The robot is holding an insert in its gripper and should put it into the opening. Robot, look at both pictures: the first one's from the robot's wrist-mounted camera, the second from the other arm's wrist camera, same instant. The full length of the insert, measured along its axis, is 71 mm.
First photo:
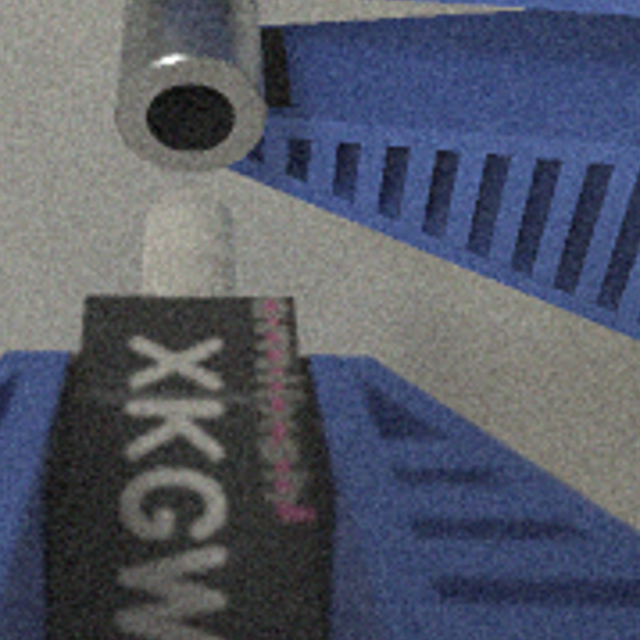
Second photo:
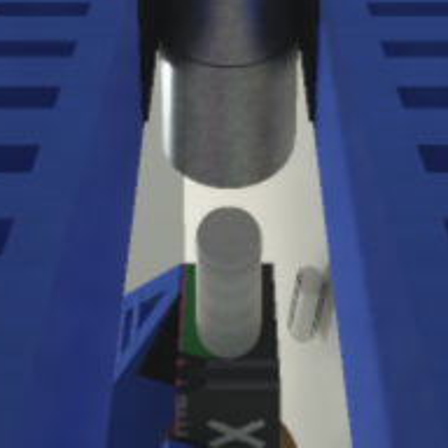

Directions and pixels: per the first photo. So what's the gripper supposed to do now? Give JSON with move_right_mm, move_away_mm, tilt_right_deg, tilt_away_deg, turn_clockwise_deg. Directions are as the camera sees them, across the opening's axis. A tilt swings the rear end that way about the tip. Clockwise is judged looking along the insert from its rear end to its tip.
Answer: {"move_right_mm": 0.0, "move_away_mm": 0.0, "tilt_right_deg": 0, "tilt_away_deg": 0, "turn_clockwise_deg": 0}
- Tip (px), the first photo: (189, 221)
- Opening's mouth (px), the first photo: (190, 118)
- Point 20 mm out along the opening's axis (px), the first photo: (189, 244)
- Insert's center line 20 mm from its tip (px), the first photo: (188, 380)
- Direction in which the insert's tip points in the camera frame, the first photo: [0.03, -0.62, 0.78]
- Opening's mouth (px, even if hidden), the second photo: (228, 134)
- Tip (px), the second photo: (228, 233)
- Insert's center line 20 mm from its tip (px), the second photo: (228, 341)
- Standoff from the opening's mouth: 17 mm
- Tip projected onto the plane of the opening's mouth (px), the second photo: (228, 134)
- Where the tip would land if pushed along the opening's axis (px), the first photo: (190, 118)
